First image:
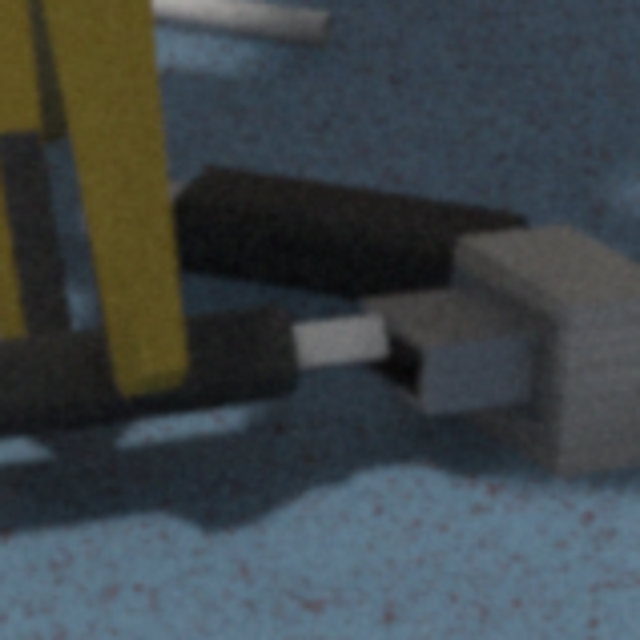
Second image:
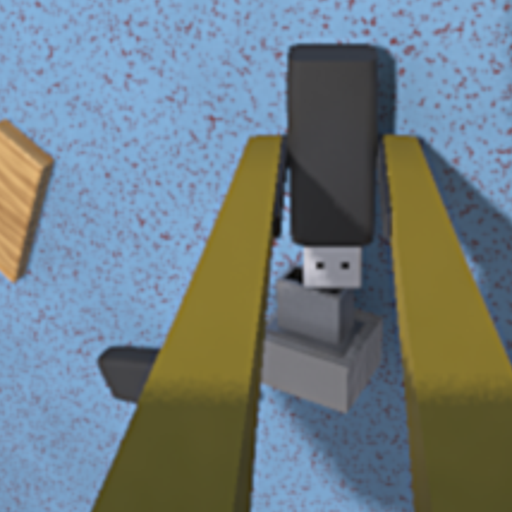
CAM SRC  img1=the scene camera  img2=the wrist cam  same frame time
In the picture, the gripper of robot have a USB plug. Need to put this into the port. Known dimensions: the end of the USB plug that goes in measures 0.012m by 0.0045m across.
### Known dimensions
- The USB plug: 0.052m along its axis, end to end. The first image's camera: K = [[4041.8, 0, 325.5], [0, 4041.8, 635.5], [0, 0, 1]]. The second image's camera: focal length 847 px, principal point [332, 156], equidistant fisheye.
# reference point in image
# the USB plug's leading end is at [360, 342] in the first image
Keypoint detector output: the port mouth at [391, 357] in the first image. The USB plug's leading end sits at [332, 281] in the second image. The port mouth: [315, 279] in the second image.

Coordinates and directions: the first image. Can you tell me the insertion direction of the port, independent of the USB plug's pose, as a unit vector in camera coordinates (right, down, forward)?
[0.87, -0.15, 0.47]
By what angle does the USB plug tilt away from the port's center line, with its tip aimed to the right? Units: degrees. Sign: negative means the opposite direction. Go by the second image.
0
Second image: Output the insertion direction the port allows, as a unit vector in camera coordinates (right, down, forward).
[0.00, 0.88, 0.48]
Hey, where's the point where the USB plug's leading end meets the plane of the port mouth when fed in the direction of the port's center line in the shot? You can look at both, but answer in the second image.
[332, 286]
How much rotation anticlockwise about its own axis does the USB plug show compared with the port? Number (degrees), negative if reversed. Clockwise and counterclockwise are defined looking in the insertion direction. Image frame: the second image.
26
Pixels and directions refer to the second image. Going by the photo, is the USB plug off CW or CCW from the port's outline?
It's off 26° CCW.
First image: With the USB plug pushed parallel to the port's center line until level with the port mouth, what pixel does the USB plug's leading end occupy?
[371, 340]
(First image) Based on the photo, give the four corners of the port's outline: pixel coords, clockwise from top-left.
[363, 315], [423, 354], [419, 400], [360, 360]
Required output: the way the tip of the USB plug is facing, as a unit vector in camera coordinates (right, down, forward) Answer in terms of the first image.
[0.87, -0.15, 0.47]
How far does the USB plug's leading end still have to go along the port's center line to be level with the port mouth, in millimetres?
1.3 mm
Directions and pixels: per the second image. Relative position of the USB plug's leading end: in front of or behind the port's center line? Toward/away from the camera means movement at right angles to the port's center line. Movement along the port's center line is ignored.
In front
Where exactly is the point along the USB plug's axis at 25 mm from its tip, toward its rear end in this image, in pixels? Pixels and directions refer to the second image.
[332, 180]
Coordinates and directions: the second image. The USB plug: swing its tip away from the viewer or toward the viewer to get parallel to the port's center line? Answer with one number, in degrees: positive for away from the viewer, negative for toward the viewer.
0
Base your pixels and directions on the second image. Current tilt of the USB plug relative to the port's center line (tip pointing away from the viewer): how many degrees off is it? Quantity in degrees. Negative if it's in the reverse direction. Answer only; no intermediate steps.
0
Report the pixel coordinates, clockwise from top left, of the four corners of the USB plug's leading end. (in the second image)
[304, 275], [360, 275], [360, 287], [304, 287]
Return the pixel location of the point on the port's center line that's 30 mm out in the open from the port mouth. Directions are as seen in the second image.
[313, 158]
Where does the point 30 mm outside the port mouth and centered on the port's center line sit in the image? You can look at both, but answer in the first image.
[140, 392]
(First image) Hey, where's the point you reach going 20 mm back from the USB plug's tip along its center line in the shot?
[195, 364]
